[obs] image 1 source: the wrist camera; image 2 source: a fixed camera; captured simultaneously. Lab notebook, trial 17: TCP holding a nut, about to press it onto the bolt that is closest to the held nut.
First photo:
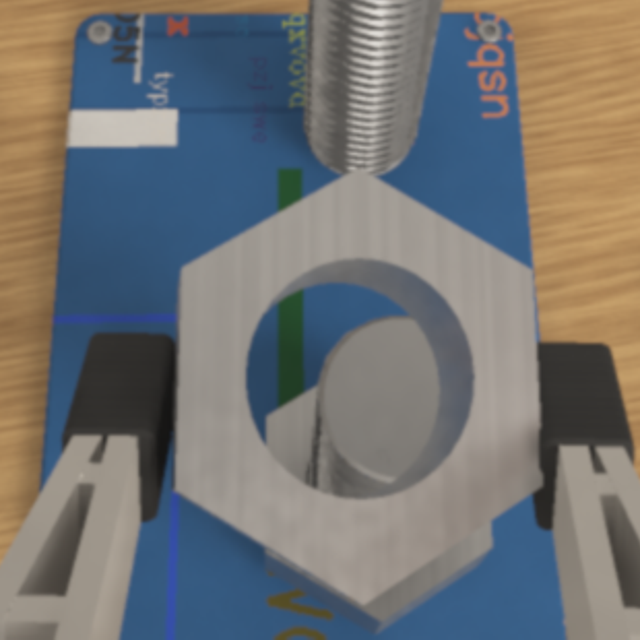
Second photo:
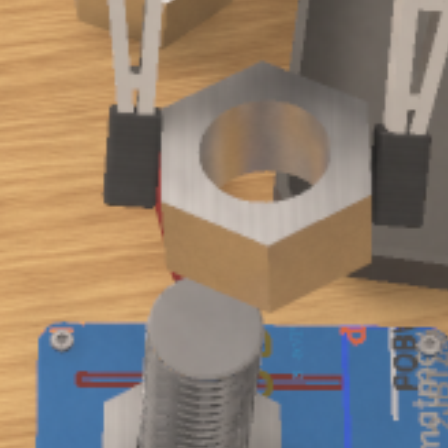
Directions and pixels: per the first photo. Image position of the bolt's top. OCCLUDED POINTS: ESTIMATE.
(402, 396)
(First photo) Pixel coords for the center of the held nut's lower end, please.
(337, 388)
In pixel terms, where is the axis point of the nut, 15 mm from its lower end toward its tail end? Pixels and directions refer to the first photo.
(354, 379)
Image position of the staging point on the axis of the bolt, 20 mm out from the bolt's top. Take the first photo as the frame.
(413, 358)
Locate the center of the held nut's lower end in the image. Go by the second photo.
(267, 220)
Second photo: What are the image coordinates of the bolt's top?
(205, 325)
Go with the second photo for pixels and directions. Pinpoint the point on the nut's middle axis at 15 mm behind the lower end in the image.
(265, 169)
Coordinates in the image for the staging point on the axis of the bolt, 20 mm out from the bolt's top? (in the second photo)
(210, 278)
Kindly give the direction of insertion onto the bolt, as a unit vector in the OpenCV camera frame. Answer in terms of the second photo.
[-0.03, 0.45, 0.89]
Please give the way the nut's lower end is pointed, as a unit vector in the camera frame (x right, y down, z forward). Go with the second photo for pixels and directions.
[0.06, 0.60, 0.79]
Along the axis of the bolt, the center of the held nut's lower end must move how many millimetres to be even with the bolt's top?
31.5 mm
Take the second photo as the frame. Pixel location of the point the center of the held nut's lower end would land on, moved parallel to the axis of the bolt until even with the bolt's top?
(256, 297)
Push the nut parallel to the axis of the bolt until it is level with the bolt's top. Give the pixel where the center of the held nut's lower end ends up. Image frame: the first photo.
(329, 445)
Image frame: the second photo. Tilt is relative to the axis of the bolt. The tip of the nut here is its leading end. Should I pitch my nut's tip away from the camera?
Yes.
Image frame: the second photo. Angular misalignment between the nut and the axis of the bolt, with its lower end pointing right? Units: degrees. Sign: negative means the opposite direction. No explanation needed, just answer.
6
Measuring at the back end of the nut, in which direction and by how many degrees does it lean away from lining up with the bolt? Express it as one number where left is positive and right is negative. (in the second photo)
+6°
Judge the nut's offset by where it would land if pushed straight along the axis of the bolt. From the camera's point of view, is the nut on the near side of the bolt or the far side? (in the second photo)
The far side.
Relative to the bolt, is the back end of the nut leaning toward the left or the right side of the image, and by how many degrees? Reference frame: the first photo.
Toward the right side, 5 degrees
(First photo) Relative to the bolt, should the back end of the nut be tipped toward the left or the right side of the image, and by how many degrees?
Toward the left side, 5 degrees
